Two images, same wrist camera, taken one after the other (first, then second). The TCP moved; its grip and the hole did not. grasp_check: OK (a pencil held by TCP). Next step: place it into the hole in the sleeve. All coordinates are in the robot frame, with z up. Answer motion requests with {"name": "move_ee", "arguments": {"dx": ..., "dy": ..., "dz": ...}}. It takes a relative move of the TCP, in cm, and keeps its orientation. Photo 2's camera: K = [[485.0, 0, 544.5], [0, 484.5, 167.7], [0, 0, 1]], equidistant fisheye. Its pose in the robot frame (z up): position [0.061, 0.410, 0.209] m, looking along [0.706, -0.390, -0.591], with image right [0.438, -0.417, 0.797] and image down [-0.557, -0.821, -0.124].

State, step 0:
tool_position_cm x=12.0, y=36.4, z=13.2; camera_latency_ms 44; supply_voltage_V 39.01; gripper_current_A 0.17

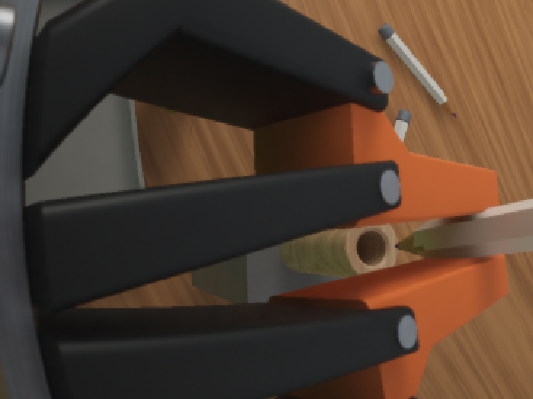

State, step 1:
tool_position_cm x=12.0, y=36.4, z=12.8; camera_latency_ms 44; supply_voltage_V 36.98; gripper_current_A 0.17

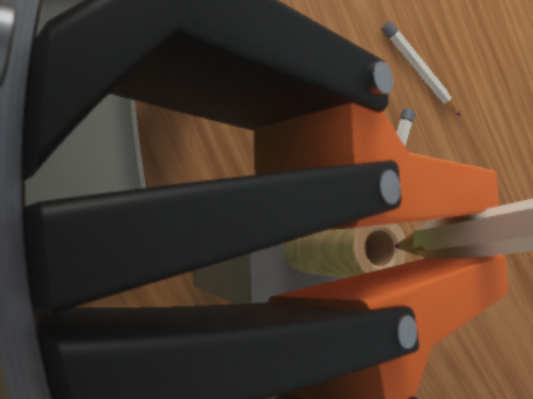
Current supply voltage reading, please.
36.98 V
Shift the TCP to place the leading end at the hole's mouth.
{"name": "move_ee", "arguments": {"dx": -0.1, "dy": 0.0, "dz": -0.6}}
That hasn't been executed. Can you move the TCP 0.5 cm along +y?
{"name": "move_ee", "arguments": {"dx": 0.0, "dy": 0.5, "dz": 0.0}}
